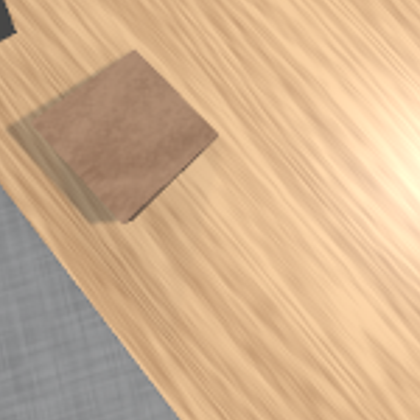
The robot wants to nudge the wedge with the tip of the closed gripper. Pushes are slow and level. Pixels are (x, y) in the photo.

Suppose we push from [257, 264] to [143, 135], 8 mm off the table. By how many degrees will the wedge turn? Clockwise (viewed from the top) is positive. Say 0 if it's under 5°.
-30
